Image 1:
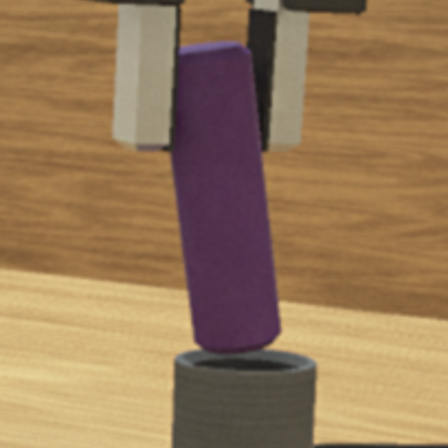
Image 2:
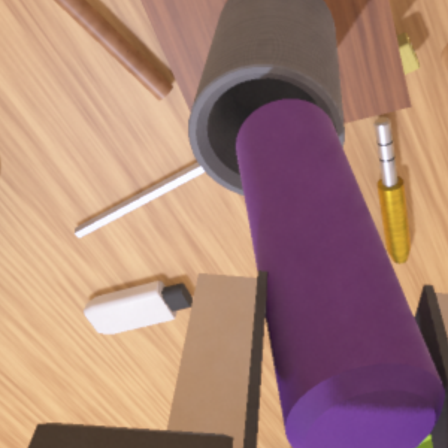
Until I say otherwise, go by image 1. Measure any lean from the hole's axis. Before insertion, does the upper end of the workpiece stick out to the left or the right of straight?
left
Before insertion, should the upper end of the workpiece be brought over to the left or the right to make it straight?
right
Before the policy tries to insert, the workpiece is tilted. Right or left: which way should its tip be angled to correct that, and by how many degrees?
Left, 9 degrees
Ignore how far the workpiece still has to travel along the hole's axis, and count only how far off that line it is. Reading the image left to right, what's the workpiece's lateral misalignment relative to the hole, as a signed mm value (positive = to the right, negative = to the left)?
-1.7 mm
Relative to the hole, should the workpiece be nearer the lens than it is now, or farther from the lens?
Farther
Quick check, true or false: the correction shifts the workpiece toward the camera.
False
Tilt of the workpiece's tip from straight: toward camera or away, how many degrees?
Away, 6°
